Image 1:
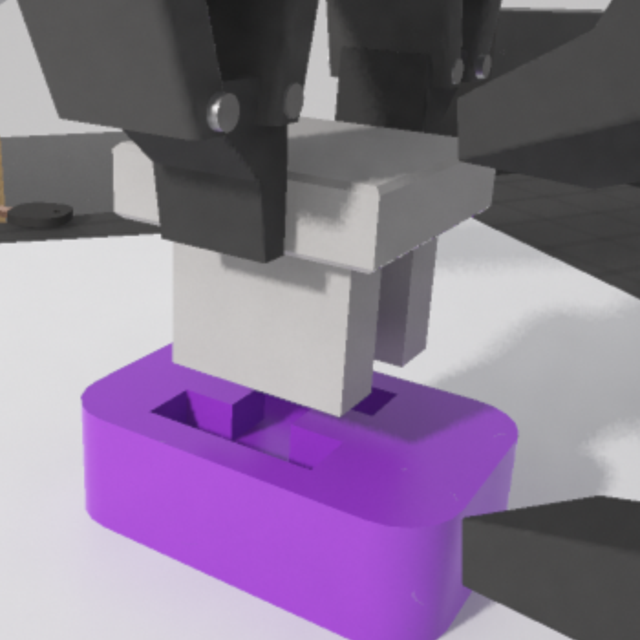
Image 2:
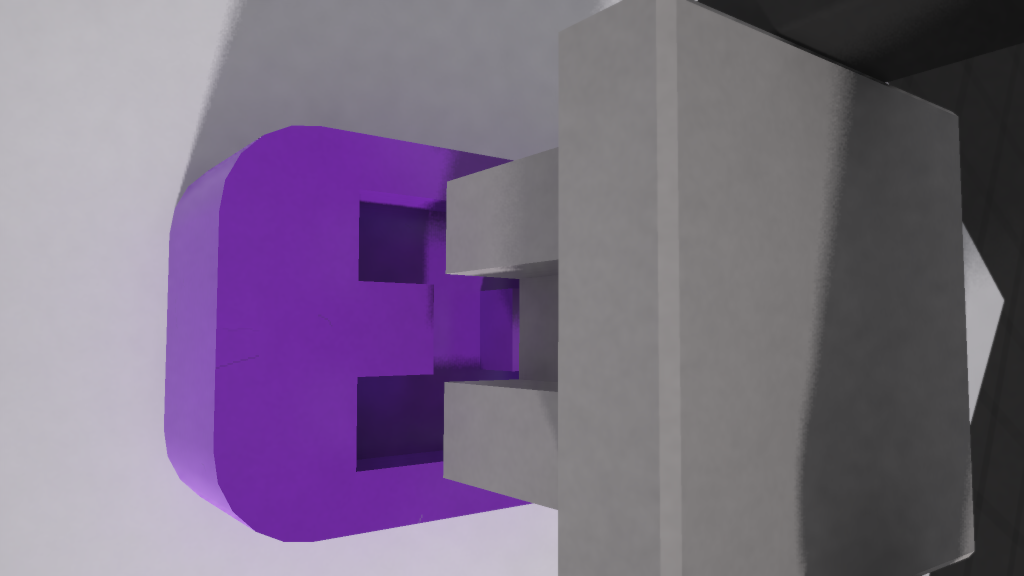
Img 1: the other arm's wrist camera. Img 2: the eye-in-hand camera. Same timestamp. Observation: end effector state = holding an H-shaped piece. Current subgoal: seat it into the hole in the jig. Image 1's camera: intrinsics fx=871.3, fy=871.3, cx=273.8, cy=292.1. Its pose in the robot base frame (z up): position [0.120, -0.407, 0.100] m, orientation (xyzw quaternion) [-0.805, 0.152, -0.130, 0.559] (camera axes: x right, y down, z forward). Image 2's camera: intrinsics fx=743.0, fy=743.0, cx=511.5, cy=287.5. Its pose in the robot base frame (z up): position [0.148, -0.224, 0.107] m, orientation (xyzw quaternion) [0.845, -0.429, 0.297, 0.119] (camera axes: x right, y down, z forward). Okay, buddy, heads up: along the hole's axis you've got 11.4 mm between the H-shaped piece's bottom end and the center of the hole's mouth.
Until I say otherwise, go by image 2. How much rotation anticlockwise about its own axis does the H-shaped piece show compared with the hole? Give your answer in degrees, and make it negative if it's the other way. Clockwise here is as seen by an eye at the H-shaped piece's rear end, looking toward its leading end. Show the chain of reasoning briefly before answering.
Across its leading end, its midline runs from [557, 463] to [557, 199]
Matched to the hole, that would run from [558, 463] to [556, 198]
So it's rolled about 1° clockwise
Answer: -1
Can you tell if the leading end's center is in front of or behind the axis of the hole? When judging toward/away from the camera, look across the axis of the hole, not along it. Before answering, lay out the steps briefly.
Image 2: leading end at [557, 329], hole at [474, 329]
Image 1: leading end at [303, 355], hole at [277, 402]
Let g be the gap along the axis, d the offset away from image 2's camera, and s the offset downward in image 2
s ≈ 0.2 mm
In image 2 it looks 10.6 mm out along the axis: 0.56 g + 0.83 d = 10.6
In image 1 it looks 8.9 mm out along the axis: 0.89 g - 0.23 d - 0.4 s = 8.9
Solving: g = 11.4 mm, d = 5.1 mm
Answer: Behind
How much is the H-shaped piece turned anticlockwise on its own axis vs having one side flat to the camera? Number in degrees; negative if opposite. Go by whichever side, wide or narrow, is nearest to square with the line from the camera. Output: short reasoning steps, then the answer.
Across its leading end, its midline runs from [557, 463] to [557, 199]
Square to the camera, that would run from [559, 463] to [555, 198]
So it's rolled about 1° clockwise
Answer: -1
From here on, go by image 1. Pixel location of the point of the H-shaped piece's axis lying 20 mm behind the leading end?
[309, 251]
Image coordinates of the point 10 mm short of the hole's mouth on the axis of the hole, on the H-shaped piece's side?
[279, 354]
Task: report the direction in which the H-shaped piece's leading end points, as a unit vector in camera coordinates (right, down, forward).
[-0.04, 0.94, 0.34]
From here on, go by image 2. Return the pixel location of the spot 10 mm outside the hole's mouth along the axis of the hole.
[519, 328]
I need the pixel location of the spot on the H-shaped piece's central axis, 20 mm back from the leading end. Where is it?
[679, 328]
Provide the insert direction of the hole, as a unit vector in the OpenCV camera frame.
[-0.60, 0.05, 0.80]
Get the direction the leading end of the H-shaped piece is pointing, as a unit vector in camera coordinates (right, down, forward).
[-0.60, 0.05, 0.80]
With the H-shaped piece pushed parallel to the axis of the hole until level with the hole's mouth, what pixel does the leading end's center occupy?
[504, 330]
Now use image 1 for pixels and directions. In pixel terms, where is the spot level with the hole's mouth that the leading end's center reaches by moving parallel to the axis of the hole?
[300, 410]
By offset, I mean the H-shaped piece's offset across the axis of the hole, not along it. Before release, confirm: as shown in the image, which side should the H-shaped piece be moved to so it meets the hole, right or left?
Left
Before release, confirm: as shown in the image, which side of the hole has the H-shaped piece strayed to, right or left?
Right
